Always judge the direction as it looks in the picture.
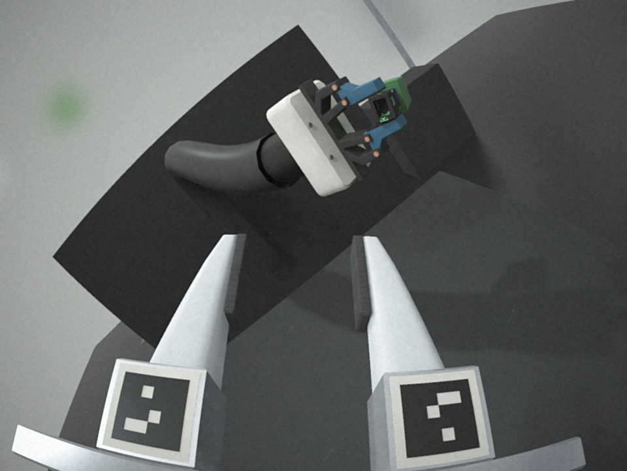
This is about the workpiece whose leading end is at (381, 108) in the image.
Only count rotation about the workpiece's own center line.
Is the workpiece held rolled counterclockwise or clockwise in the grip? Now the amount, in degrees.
11° clockwise

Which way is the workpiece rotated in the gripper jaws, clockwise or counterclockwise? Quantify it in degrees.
11° clockwise
